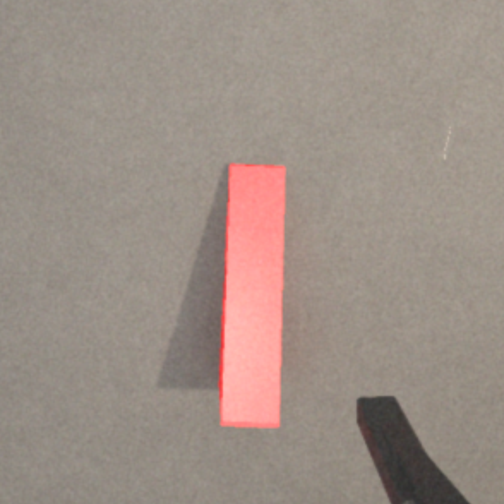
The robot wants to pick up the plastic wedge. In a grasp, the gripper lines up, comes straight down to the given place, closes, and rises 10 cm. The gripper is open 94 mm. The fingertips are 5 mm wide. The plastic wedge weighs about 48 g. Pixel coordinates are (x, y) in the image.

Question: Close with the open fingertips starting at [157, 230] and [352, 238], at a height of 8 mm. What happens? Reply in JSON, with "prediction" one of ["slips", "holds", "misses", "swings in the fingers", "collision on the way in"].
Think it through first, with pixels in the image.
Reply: Way in: clear.
The fingers overlap it by 4 mm from their tips.
Width at the pads: 25 mm
Once gripped, the pads press on it head-on.
Weight: about 48 g
Center of mass: [250, 318], 41 mm horizontally from the middle of where it's gripped
The pads can hold that.
Answer: {"prediction": "holds"}
